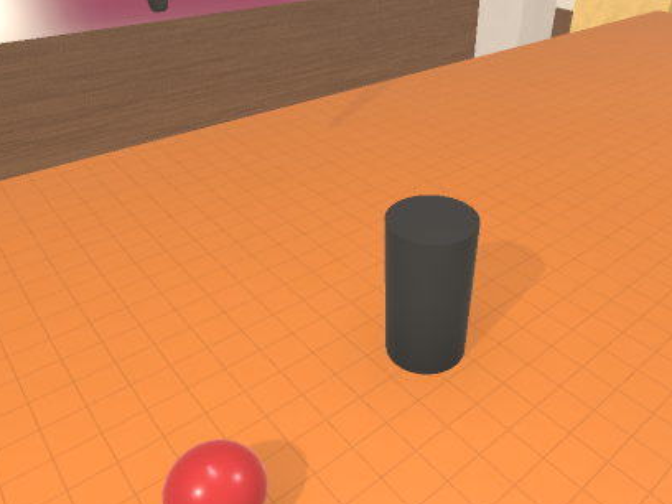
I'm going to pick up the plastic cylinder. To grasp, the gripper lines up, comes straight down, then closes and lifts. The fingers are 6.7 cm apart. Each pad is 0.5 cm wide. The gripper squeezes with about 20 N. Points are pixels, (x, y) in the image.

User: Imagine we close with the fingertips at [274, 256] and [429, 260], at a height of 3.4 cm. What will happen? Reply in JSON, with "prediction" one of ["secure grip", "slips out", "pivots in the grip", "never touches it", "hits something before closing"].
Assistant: {"prediction": "hits something before closing"}
